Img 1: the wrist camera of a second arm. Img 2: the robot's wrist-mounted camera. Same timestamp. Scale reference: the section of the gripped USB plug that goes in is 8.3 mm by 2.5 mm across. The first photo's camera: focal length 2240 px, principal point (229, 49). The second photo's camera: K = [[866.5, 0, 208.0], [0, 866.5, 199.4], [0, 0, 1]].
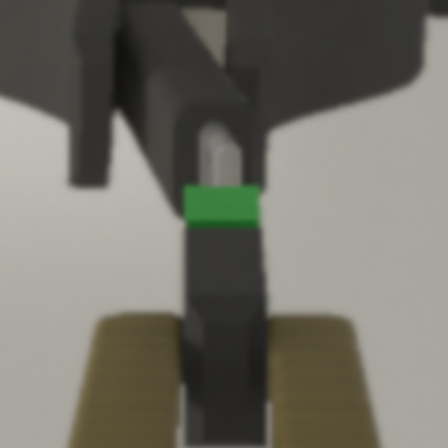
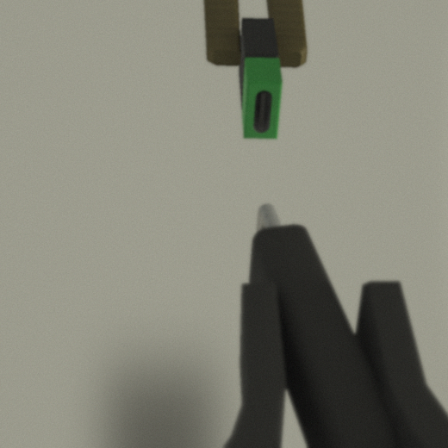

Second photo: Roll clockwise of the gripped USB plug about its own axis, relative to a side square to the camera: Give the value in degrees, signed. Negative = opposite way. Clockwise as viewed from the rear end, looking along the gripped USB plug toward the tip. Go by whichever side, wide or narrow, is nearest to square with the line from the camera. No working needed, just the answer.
+20

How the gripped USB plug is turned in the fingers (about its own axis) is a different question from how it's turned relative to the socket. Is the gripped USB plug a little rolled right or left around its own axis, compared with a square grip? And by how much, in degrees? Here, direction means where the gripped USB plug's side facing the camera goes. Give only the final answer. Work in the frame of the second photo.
right, 2°

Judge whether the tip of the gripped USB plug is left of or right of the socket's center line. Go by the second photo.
left

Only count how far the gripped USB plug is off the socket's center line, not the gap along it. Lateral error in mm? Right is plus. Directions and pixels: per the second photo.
-1.5 mm

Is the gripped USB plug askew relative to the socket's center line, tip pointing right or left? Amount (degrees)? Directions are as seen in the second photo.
left, 11°

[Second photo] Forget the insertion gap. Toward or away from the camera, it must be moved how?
Toward the camera

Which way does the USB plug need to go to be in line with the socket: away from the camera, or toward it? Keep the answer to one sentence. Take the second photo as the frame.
It needs to go toward the camera.
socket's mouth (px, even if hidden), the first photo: (221, 254)
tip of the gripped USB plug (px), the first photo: (228, 188)
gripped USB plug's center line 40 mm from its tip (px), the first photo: (149, 60)
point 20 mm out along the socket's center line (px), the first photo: (218, 170)
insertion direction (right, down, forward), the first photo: [0.02, 0.28, -0.96]
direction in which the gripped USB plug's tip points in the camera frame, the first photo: [0.21, 0.28, -0.94]
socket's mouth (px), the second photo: (262, 112)
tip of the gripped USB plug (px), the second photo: (264, 223)
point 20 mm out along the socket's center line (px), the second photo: (270, 185)
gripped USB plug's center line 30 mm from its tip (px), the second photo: (326, 378)
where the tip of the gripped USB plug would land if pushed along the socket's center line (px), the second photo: (255, 128)
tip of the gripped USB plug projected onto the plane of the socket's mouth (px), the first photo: (233, 295)

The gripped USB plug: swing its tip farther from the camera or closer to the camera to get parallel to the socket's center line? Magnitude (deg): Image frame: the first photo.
closer, 1°

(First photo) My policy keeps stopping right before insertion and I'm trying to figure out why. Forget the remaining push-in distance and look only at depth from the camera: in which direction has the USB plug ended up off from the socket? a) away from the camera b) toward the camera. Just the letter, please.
a

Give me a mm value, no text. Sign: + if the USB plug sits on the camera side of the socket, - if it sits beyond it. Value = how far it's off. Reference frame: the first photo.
-3.5

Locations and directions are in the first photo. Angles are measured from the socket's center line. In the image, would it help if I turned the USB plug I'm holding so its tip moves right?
No

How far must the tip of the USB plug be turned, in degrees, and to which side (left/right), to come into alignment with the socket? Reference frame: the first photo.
11 degrees, left
